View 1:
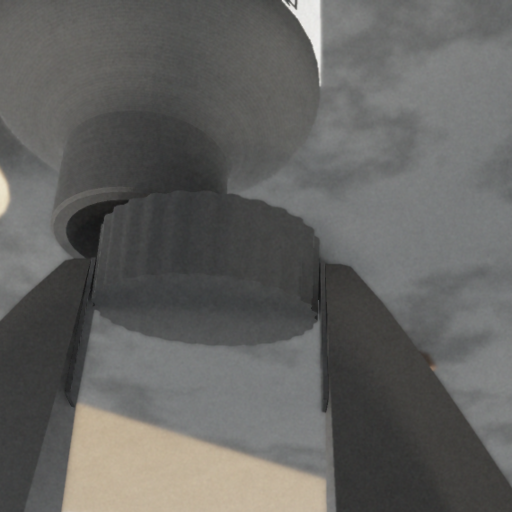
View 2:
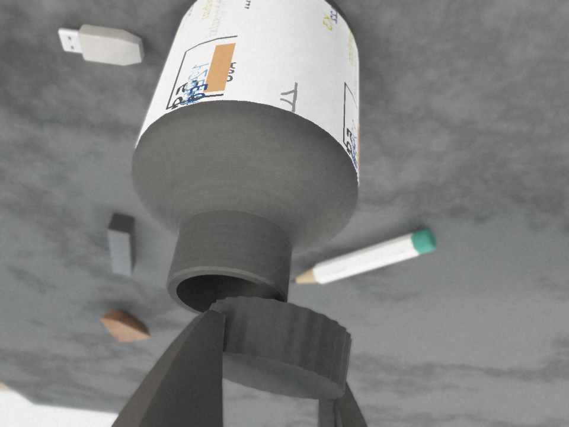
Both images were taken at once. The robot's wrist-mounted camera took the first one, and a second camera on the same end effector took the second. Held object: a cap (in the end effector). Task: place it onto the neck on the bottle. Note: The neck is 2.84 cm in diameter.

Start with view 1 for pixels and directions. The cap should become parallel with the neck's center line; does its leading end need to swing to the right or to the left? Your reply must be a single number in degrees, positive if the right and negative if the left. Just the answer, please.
0
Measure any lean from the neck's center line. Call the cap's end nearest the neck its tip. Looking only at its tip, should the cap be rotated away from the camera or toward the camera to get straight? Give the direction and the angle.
Away from the camera, 8°
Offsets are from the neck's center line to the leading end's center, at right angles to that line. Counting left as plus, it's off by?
-11.7 mm
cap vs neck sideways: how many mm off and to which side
11.7 mm, right
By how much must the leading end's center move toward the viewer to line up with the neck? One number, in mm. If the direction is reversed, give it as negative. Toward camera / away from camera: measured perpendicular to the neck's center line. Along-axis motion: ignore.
-7.4
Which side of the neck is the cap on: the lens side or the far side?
the lens side
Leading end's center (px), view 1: x=211, y=242
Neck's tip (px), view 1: x=138, y=240
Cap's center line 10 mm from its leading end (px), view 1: x=206, y=302
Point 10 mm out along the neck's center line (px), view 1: x=131, y=294
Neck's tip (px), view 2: x=226, y=298
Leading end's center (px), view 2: x=279, y=326
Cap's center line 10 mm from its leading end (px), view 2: x=270, y=369
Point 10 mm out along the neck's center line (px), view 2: x=219, y=340
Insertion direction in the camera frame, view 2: [0.10, -0.81, 0.58]
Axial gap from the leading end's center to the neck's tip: 3.4 mm
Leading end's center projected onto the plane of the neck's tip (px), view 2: x=281, y=313
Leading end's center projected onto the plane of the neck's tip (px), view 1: x=213, y=224
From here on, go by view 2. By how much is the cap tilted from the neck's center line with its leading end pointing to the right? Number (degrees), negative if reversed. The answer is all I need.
6
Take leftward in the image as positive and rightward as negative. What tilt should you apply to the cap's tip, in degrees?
6°
